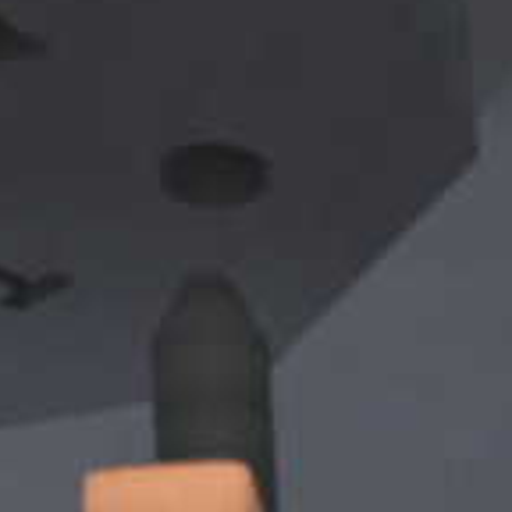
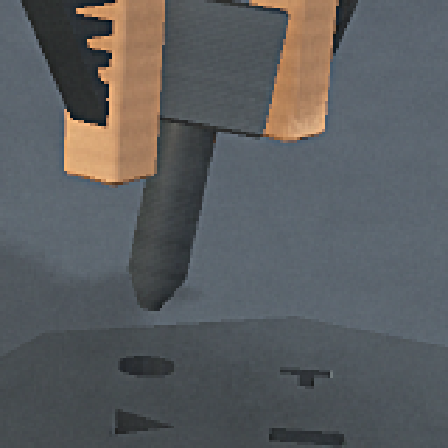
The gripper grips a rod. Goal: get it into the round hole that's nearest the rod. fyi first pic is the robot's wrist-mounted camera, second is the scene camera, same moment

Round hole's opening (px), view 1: (214, 176)
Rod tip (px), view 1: (205, 276)
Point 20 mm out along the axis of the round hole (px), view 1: (218, 469)
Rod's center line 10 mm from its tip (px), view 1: (214, 438)
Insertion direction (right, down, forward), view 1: [-0.09, -0.92, 0.39]
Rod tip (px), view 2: (149, 309)
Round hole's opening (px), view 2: (146, 366)
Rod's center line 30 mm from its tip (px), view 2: (202, 50)
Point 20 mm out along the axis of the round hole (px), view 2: (156, 203)
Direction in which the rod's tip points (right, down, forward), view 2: [-0.17, 0.95, 0.25]
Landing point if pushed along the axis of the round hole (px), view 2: (145, 368)
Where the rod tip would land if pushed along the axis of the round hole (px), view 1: (204, 170)
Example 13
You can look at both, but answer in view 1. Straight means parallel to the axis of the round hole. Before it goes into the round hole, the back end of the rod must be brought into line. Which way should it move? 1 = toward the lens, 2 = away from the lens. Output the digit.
1
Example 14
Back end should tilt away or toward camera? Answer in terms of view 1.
toward
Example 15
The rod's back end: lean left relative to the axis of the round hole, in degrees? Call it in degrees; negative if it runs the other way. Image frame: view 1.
-2
